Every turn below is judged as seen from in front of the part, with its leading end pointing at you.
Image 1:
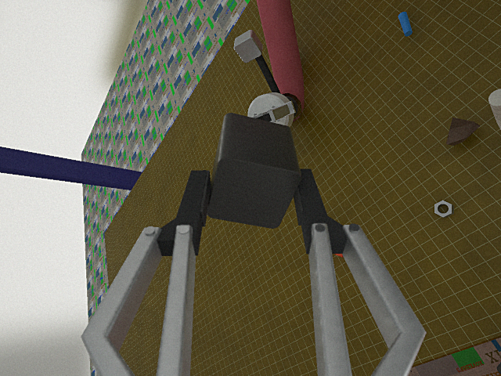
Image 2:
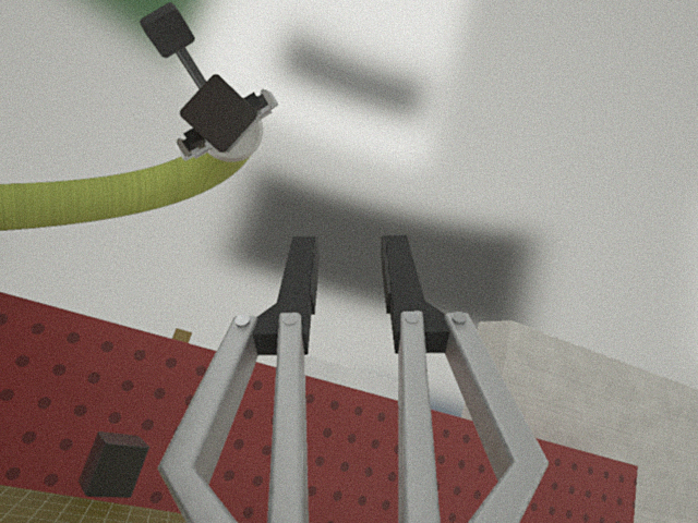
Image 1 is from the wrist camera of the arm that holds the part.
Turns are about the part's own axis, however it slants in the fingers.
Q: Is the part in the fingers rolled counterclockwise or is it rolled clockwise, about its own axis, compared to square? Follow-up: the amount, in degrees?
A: 15° counterclockwise

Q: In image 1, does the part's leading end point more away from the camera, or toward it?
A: away
